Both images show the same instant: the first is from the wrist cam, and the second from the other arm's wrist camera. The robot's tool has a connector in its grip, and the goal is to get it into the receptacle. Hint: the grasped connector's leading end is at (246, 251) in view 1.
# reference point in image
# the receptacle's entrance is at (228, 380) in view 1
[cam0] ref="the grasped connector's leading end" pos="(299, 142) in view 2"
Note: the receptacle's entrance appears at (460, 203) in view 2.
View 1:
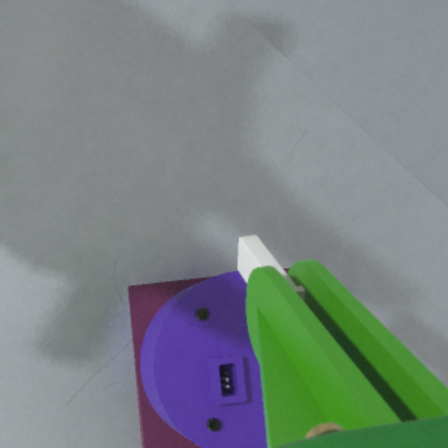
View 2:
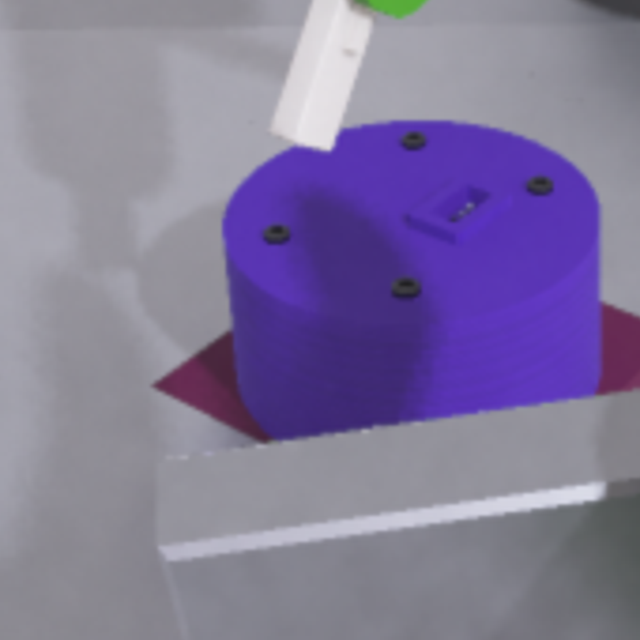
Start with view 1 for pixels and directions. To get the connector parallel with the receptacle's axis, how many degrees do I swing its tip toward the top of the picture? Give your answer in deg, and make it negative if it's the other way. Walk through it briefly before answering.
Tip at (246, 251)
10 mm back along its center line: (260, 270)
If it were straight, that would be at (260, 245)
The difference has a component of 24.5 px toward the bottom of the picture
At about 4.28 px/mm, that's 24.5 / 4.28 = 5.7 mm
Its rear end leans asin(5.7 / 10) = 35° that way, so its tip points toward the top of the picture
=> -35

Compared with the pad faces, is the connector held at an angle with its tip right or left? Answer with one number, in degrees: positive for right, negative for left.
0
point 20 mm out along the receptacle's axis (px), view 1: (251, 384)
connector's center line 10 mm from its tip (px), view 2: (324, 69)
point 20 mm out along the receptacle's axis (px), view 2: (456, 83)
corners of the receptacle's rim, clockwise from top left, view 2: (427, 212), (466, 184), (493, 194), (455, 223)
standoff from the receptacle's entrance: 26.3 mm
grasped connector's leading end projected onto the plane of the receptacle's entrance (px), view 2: (312, 311)
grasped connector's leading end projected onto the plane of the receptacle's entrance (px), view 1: (217, 265)

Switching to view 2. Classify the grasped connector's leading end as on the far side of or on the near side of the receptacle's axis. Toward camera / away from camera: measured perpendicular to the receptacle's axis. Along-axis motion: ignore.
near side

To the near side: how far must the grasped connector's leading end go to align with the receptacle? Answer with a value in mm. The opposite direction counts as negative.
-25.6
